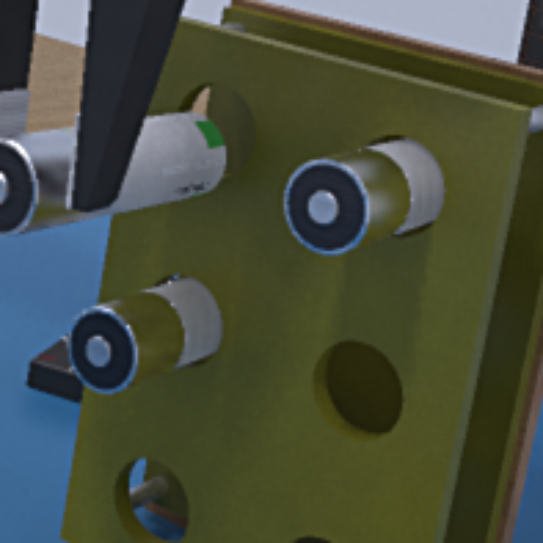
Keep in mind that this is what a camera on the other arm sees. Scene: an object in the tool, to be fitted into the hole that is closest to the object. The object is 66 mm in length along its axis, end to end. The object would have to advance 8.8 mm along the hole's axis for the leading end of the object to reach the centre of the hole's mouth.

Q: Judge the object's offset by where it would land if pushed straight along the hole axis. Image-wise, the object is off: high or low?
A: Low
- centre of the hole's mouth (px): (214,130)
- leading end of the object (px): (191,153)
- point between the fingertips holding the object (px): (42,193)
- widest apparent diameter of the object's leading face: 84 px
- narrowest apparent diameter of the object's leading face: 69 px
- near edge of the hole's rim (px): (255,122)
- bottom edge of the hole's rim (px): (224,177)
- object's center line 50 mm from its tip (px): (48,178)
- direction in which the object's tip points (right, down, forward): [0.56, -0.03, 0.82]
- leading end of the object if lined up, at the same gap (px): (193,134)
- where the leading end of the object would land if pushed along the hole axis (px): (213,149)
